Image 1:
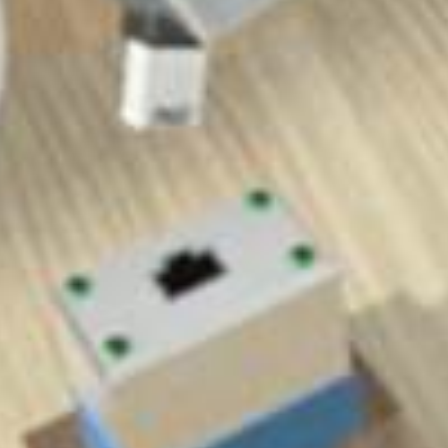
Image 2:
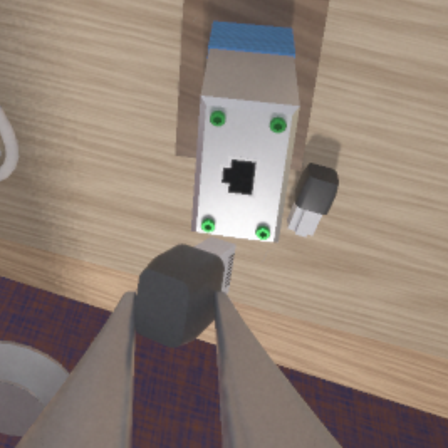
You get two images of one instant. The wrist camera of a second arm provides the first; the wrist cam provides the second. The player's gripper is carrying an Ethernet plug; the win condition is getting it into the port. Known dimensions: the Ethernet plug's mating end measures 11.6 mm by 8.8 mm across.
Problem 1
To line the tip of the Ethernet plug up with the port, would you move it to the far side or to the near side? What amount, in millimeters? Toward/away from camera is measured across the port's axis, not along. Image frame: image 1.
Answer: Near side, 4.6 mm

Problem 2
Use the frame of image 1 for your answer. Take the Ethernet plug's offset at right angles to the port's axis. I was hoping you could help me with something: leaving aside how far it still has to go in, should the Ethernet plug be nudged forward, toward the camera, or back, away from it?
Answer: forward

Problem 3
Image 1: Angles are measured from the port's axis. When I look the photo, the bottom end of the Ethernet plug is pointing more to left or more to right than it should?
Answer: left

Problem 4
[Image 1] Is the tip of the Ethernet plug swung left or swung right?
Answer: It's swung left.

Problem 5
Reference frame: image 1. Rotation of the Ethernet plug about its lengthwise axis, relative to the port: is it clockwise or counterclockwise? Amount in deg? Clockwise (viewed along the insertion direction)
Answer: Counterclockwise, 1°

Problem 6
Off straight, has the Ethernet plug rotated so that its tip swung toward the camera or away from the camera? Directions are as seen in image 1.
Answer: Toward the camera

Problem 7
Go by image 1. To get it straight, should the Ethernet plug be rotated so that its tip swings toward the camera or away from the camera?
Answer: Away from the camera
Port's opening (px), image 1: (189, 274)
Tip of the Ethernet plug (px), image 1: (160, 123)
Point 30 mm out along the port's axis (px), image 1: (169, 168)
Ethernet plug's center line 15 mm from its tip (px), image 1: (169, 41)
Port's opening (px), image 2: (242, 177)
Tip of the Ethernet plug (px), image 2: (220, 263)
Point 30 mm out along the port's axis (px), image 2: (238, 249)
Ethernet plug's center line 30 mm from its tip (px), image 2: (164, 304)
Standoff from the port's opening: 37.0 mm
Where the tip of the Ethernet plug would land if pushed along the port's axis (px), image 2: (227, 171)
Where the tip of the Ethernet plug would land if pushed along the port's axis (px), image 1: (186, 256)

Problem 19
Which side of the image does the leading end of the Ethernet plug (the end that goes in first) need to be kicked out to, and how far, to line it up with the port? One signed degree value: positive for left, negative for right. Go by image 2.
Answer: 19°
